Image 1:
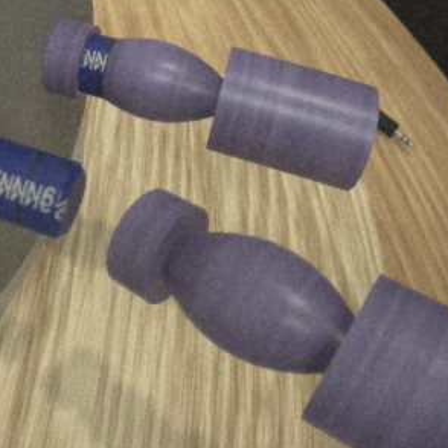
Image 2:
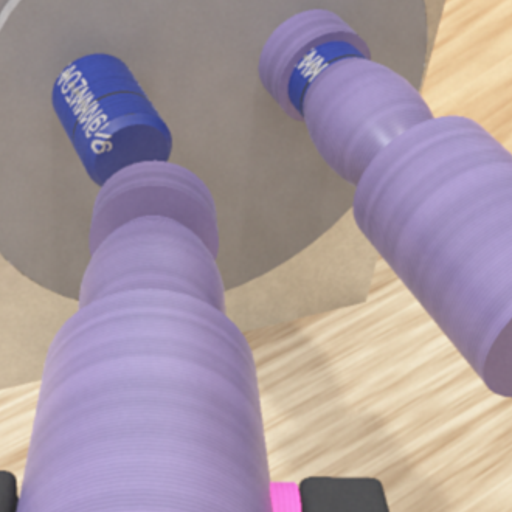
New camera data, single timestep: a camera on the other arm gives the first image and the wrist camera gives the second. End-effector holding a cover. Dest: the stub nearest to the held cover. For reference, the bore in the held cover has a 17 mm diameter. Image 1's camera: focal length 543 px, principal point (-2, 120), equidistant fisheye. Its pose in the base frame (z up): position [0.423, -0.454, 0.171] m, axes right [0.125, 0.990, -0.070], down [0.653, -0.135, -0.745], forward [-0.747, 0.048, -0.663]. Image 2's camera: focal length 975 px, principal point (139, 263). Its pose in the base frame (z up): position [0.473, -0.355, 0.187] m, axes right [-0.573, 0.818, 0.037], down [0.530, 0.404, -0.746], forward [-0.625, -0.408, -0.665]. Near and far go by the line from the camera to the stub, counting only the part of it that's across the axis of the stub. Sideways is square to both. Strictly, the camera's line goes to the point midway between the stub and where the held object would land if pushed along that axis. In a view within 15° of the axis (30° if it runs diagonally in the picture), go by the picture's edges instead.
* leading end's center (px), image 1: (140, 235)
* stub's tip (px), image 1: (74, 203)
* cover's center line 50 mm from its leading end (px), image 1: (363, 358)
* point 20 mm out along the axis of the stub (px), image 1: (166, 233)
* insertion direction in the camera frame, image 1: [-0.88, -0.27, 0.39]
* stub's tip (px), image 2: (131, 157)
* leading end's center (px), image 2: (154, 216)
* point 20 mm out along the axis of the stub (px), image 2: (172, 225)
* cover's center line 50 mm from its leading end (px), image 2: (149, 398)
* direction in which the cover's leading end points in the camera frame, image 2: [0.03, -0.50, 0.87]
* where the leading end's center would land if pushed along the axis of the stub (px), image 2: (125, 166)
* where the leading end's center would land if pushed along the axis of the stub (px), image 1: (71, 212)
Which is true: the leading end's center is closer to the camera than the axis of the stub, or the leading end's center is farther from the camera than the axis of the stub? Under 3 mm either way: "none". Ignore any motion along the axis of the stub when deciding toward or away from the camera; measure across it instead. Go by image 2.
none
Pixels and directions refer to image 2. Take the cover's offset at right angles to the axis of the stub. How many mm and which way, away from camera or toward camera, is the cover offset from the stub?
1.1 mm away from the camera.
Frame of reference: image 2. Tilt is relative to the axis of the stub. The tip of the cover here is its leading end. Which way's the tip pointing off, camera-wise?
Away from the camera.
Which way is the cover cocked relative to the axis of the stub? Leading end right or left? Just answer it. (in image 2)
right
